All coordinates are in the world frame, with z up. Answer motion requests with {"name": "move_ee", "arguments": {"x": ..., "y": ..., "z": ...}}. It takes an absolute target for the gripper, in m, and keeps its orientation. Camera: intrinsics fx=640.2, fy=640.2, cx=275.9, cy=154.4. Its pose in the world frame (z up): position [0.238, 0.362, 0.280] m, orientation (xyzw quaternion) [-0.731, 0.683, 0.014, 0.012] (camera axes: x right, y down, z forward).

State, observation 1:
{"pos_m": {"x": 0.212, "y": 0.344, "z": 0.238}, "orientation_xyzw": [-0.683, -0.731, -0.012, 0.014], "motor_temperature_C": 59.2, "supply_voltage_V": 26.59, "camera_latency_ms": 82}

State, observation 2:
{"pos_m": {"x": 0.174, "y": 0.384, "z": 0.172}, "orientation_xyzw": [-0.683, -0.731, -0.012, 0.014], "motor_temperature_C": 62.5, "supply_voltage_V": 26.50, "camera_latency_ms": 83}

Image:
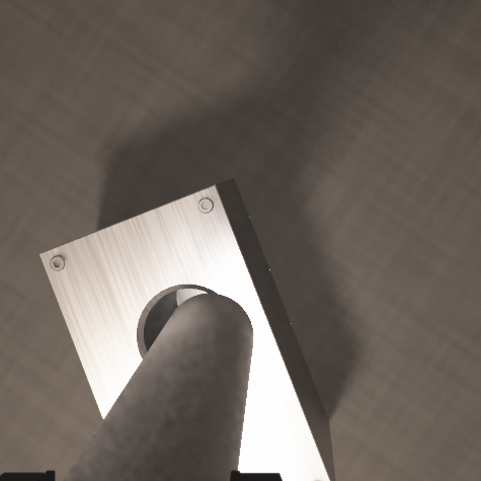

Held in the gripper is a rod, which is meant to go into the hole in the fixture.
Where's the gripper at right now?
{"x": 0.174, "y": 0.384, "z": 0.172}

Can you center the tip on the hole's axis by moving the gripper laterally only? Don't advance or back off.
{"name": "move_ee", "arguments": {"x": 0.173, "y": 0.392, "z": 0.172}}

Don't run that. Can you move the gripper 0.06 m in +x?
{"name": "move_ee", "arguments": {"x": 0.234, "y": 0.384, "z": 0.172}}
